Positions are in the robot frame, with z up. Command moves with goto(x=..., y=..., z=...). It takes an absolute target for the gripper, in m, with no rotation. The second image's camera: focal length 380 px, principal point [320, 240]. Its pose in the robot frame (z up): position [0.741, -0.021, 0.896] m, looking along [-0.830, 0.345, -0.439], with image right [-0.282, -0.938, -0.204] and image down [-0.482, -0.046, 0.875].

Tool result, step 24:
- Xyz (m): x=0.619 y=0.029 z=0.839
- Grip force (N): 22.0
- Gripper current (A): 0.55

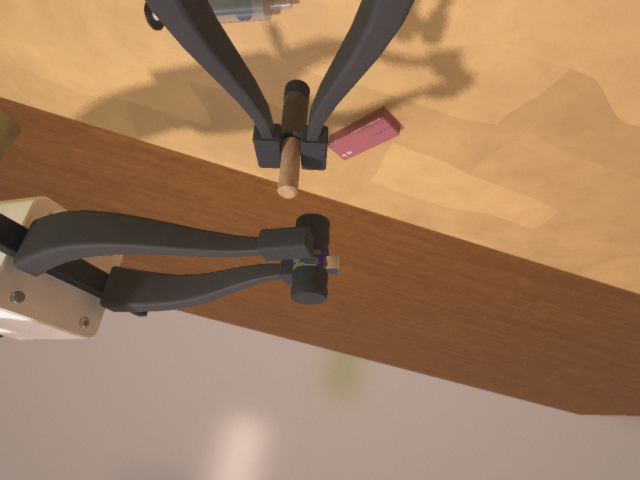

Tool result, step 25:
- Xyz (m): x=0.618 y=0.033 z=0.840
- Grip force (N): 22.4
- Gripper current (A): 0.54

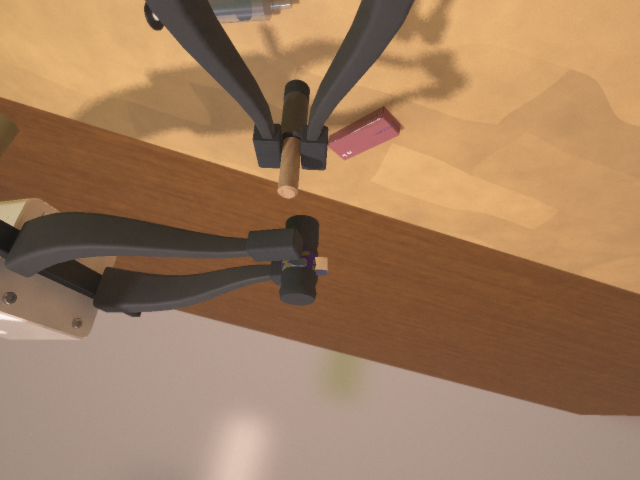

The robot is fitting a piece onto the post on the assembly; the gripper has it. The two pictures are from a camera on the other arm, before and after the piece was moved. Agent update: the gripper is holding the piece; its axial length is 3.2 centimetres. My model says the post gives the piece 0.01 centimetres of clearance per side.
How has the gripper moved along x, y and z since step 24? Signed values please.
x=-0.001 y=0.004 z=0.001
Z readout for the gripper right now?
0.840
